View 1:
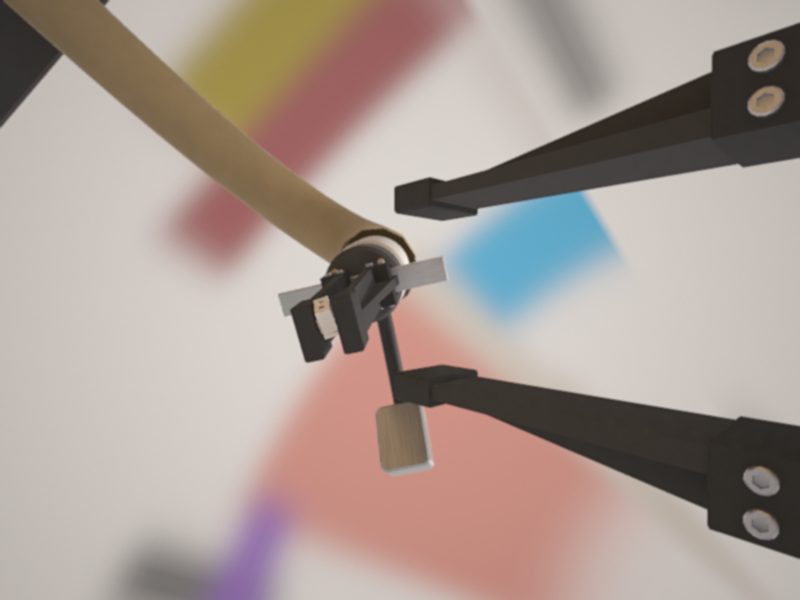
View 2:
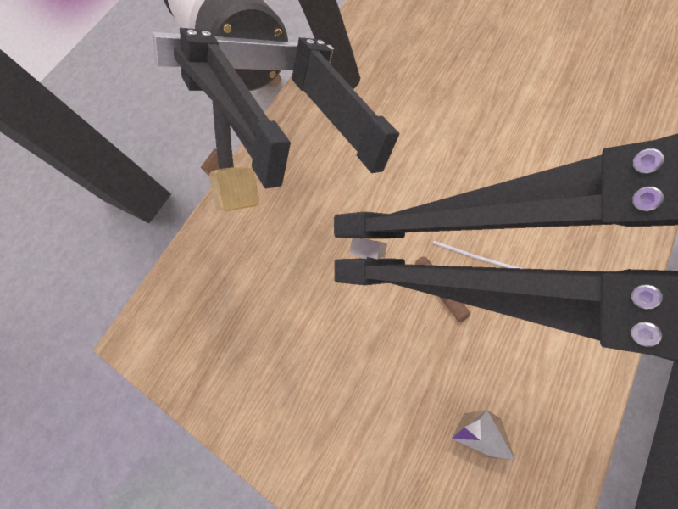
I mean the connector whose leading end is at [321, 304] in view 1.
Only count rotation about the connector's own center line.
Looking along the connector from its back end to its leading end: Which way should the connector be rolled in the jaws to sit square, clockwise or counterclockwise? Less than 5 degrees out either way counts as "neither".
Counterclockwise

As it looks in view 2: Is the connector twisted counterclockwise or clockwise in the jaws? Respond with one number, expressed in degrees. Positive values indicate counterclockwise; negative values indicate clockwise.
-11

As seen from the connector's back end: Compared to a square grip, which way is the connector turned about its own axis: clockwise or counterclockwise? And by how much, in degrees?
11 degrees clockwise

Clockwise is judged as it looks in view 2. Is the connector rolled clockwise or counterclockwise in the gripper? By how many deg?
11 degrees clockwise

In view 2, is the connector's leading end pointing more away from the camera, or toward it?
Away
